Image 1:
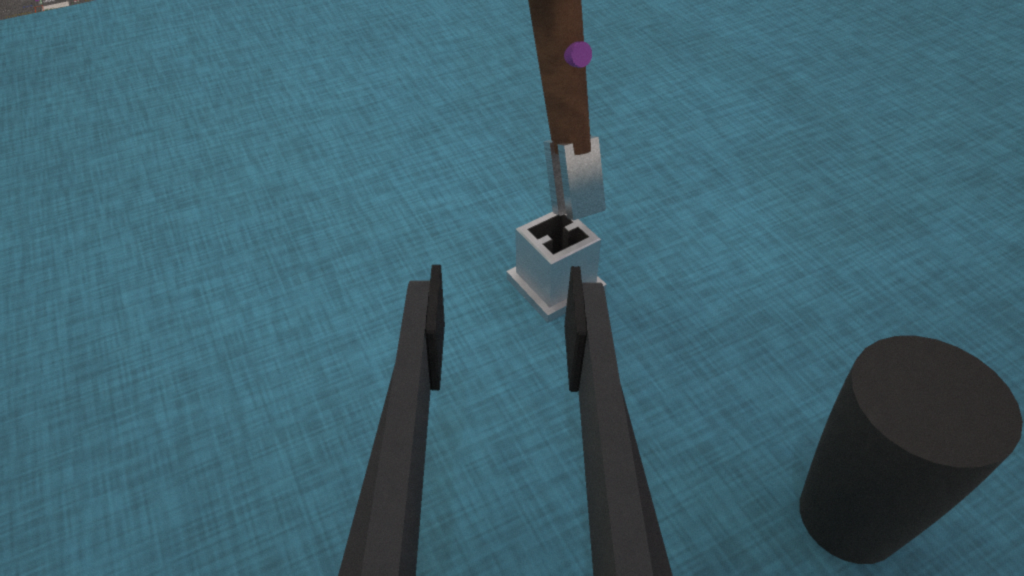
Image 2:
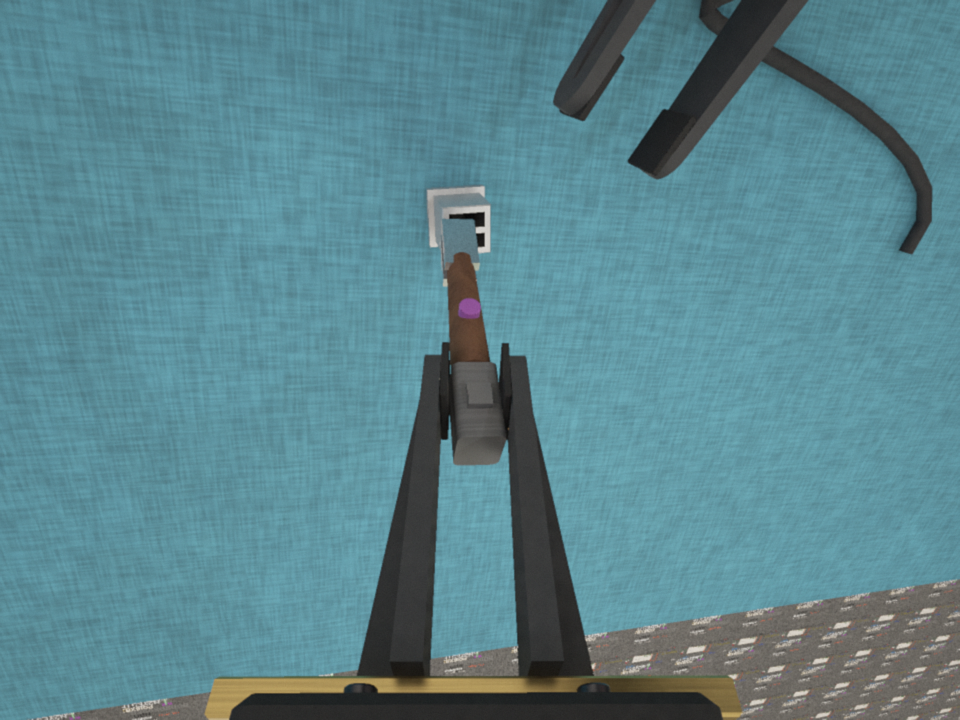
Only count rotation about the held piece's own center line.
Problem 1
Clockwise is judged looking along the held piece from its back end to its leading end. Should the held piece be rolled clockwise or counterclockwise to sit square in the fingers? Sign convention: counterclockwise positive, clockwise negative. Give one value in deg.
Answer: 6
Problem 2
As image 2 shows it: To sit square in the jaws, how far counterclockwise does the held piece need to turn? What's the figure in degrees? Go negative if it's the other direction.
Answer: 6
